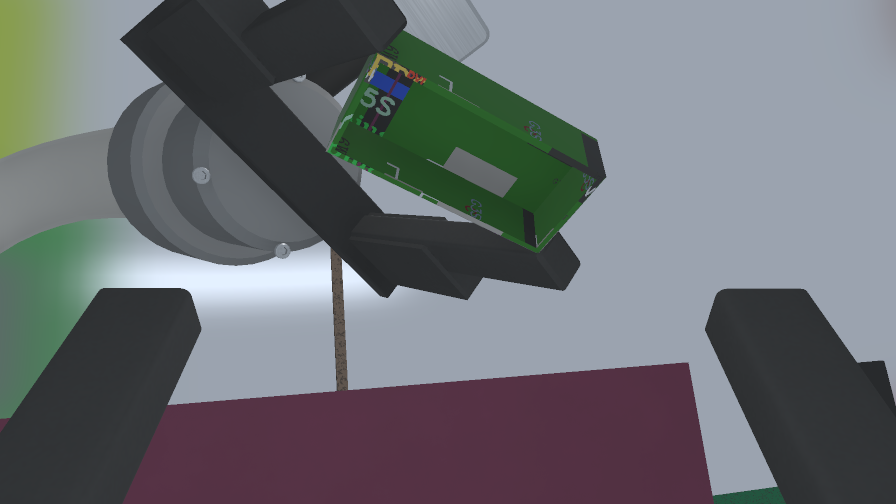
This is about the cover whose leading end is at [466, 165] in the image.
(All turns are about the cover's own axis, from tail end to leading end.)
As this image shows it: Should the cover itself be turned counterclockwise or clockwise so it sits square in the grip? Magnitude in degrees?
26 deg clockwise

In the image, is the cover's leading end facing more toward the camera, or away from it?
Toward
